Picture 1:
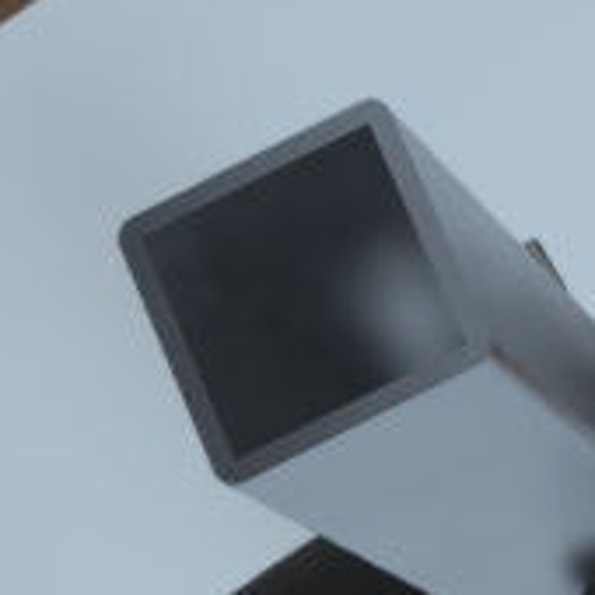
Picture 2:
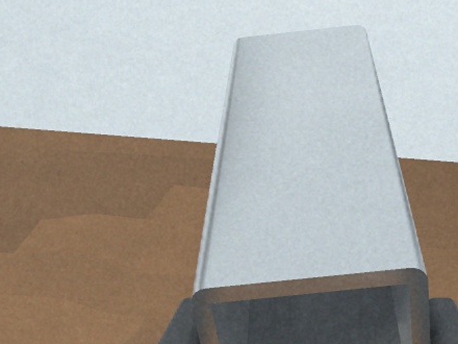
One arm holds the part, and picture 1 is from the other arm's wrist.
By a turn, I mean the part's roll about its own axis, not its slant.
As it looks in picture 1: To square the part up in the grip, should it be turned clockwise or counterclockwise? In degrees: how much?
5.8 degrees counterclockwise
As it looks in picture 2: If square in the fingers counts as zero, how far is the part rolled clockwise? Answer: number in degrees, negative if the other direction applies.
-5.8
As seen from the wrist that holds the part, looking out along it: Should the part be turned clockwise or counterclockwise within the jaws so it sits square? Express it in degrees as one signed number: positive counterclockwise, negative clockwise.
-5.8
